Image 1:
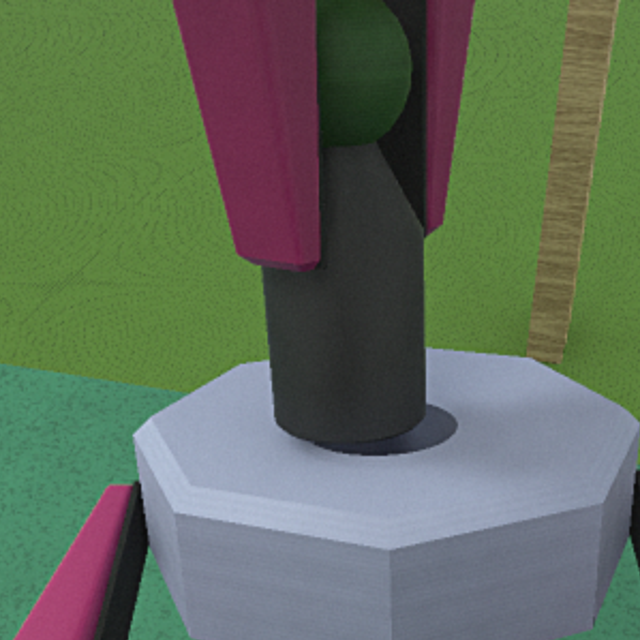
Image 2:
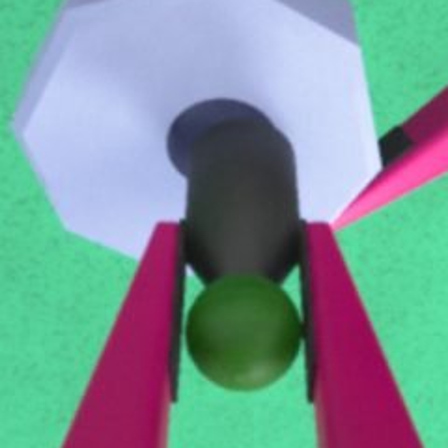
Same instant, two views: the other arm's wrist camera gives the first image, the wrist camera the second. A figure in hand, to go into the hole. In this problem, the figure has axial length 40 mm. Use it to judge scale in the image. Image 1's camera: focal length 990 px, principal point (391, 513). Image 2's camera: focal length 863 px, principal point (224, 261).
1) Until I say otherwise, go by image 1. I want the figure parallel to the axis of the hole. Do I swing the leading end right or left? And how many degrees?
left, 1°
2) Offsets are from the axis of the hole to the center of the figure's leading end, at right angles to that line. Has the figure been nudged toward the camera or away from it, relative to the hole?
Toward it
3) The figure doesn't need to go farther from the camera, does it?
Yes, it does.
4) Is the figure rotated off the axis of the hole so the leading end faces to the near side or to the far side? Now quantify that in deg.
0°
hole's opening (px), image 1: (379, 425)
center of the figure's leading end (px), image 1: (350, 417)
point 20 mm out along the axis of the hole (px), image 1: (374, 234)
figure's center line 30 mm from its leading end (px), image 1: (334, 110)
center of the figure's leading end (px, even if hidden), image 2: (242, 160)
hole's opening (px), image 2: (222, 146)
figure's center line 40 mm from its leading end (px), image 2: (243, 376)
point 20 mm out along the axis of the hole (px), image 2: (219, 237)
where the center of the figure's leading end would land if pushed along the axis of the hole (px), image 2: (242, 154)
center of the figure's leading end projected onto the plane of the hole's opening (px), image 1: (351, 430)
